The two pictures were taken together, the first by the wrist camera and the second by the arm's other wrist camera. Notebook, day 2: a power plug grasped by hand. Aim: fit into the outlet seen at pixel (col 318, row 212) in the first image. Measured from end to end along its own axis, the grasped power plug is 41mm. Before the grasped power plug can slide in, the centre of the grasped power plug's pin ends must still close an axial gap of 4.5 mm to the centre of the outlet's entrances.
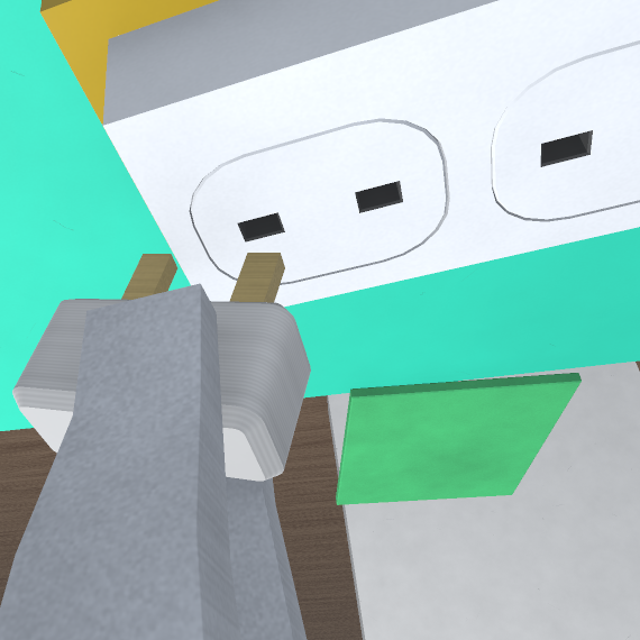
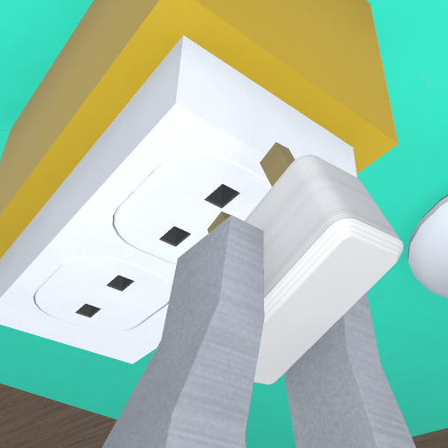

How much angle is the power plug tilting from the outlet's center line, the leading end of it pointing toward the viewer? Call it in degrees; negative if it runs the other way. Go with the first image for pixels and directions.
-4
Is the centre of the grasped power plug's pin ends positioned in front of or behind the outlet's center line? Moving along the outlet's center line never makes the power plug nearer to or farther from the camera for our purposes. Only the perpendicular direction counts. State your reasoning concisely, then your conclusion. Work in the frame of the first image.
The first image: leading end at [212, 258], outlet at [318, 212]
The second image: leading end at [245, 189], outlet at [197, 217]
Let g be the gap along the axis, d the offset away from the first image's camera, and s the offset to the right in the first image
s ≈ -20.7 mm
In the first image it looks 4.5 mm out along the axis: 0.72 g + 0.69 d + 0.07 s = 4.5
In the second image it looks -7.6 mm out along the axis: 0.78 g - 0.42 d + 0.46 s = -7.6
Solving: g = 4.6 mm, d = 3.9 mm
Answer: Behind
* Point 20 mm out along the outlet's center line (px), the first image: [333, 297]
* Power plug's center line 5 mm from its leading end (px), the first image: [204, 277]
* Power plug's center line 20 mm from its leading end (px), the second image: [271, 245]
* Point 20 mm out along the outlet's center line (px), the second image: [193, 280]
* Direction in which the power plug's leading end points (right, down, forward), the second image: [-0.30, -0.68, 0.67]
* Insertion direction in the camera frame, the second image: [-0.01, -0.82, 0.58]
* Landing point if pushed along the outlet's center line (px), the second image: [246, 175]
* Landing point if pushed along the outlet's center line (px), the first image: [211, 241]
